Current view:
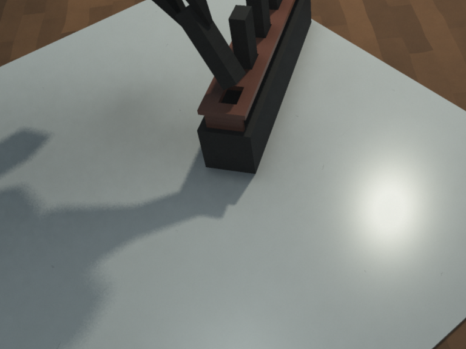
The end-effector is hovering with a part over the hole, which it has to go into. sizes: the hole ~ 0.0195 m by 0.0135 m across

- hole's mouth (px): (231, 94)
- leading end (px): (234, 81)
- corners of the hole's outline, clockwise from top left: (226, 85), (244, 87), (236, 104), (218, 102)
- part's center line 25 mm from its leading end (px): (215, 50)
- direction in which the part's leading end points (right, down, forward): [0.50, 0.76, 0.41]
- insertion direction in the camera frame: [0.06, 0.64, 0.77]
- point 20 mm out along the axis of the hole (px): (227, 71)
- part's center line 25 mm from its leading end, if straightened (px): (230, 51)
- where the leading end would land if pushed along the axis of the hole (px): (236, 92)
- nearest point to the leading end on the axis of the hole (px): (229, 84)
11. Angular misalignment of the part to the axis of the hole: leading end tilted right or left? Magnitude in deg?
23° right
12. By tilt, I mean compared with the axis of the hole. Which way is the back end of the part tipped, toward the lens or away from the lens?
Away from the lens
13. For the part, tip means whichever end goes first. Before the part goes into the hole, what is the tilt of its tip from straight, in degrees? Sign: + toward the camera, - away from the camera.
+25°
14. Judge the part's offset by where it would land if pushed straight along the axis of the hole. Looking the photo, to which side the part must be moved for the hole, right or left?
Left
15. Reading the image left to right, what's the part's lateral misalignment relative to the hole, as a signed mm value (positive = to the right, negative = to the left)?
+3.9 mm
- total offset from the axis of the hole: 4.3 mm
